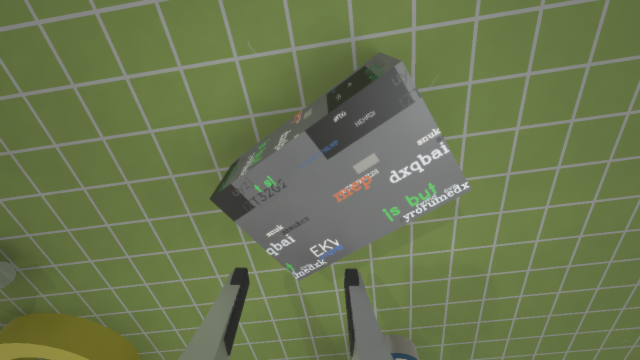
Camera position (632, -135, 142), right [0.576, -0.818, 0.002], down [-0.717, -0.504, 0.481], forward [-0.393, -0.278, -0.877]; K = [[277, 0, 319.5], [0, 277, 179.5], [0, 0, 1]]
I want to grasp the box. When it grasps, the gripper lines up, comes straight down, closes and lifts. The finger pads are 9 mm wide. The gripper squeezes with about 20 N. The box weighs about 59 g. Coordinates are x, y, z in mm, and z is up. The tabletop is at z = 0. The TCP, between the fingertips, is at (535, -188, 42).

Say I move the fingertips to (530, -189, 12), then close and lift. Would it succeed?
No.

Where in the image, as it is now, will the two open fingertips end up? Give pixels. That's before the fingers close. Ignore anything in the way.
(257, 242) and (336, 243)
